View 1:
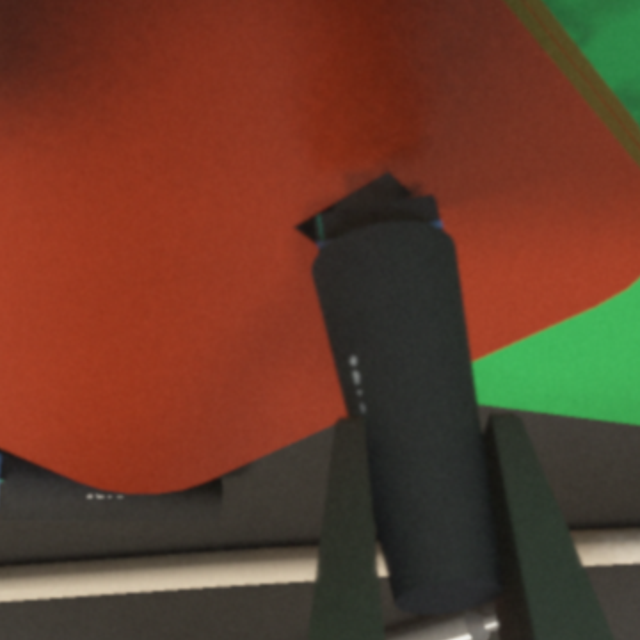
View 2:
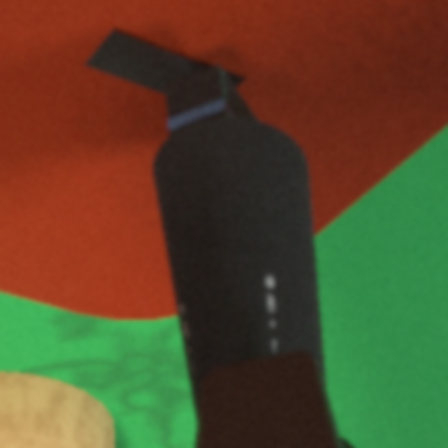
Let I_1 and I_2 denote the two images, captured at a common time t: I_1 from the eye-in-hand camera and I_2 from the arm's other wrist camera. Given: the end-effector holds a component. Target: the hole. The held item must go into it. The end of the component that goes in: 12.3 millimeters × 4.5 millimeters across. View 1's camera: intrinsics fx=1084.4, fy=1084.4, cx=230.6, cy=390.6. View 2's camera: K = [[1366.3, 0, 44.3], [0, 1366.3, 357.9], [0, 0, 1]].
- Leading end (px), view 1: x=374, y=218
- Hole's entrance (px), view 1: x=352, y=211
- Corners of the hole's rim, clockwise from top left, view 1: x=292, y=227, x=388, y=171, x=414, y=194, x=319, y=247
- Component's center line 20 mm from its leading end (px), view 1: x=406, y=381
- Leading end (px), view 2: x=223, y=114
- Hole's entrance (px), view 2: x=165, y=71
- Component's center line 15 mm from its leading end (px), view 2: x=244, y=275
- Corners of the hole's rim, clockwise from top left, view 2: x=114, y=26, x=247, y=77, x=213, y=112, x=83, y=65
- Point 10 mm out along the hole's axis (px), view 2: x=174, y=169
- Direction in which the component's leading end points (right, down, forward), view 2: [-0.04, -0.88, 0.48]
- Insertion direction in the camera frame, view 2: [-0.02, -0.86, 0.51]
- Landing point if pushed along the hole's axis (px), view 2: x=218, y=71
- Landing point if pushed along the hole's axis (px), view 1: x=370, y=184

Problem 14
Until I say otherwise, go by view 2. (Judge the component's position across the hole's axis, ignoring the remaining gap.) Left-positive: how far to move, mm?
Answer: 4 mm

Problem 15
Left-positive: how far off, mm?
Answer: -4 mm

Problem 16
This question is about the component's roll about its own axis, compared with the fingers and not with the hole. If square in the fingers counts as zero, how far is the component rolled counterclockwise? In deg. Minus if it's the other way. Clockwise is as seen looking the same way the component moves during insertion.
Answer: +8

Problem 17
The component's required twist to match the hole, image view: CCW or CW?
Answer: CCW

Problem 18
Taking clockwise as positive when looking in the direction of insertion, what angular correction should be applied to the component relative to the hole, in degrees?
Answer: -31°

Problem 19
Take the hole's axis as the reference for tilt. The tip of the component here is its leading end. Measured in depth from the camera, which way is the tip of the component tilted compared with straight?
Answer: Toward the camera

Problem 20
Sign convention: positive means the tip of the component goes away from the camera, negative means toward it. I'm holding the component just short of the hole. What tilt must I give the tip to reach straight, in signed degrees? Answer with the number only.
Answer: 2

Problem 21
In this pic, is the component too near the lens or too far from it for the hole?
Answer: Too far

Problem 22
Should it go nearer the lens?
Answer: Yes

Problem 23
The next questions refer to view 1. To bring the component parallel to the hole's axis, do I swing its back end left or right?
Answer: Left

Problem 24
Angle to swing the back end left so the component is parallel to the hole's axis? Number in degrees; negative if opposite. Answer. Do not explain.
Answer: +2

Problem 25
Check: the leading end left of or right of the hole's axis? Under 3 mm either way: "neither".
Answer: neither
